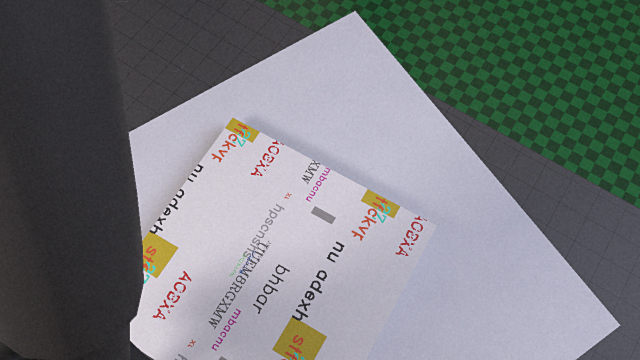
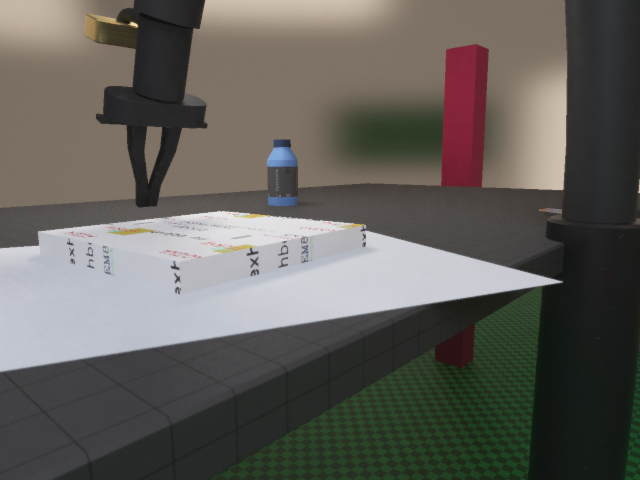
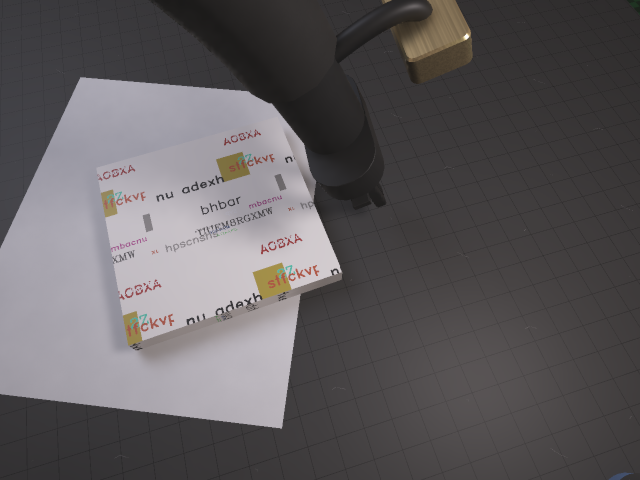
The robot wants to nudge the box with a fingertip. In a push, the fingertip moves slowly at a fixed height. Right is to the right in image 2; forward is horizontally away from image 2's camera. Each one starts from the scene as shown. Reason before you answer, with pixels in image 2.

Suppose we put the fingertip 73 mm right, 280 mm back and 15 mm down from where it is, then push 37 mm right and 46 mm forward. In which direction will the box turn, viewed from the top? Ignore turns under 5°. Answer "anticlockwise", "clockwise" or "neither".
Center of mass: (208, 239)
Path: (100, 274) to (186, 258)
Looking along the push, its line passes 70 mm right of the center of mass.
Pushing on the right turns it counterclockwise.
Answer: anticlockwise

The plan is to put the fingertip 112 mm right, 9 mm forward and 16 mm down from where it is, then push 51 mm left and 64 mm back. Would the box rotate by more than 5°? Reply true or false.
Center of mass: (208, 239)
Path: (244, 217) to (186, 225)
Looking along the push, its line passes 81 mm right of the center of mass.
Pushing on the right turns it counterclockwise.
Answer: true

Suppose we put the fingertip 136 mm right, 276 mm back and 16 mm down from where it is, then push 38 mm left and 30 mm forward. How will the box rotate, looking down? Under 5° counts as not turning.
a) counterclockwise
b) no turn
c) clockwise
Center of mass: (208, 239)
Path: (210, 274) to (162, 263)
Looking along the push, its line passes 90 mm left of the center of mass.
Pushing on the left turns it clockwise.
Answer: c

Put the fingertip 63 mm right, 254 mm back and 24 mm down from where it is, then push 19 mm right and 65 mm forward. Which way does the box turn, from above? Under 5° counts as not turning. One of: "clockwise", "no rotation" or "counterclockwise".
Center of mass: (208, 239)
Path: (104, 278) to (166, 257)
Looking along the push, its line passes 3 mm left of the center of mass.
That leaves almost no lever to turn it.
Answer: no rotation

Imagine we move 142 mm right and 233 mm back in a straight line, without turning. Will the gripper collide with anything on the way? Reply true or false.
Path of the gripper's tip: (146, 204) to (234, 236)
Height above the table: 29 mm to 29 mm
Nothing is in the way.
Answer: false

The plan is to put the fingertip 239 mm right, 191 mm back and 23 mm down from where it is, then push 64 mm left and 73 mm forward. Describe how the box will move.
Center of mass: (208, 239)
Path: (370, 257) to (292, 241)
Looking along the push, its line passes 65 mm right of the center of mass.
Pushing on the right turns it counterclockwise.
Answer: It slides, and turns counterclockwise by about 15° (seen from above).
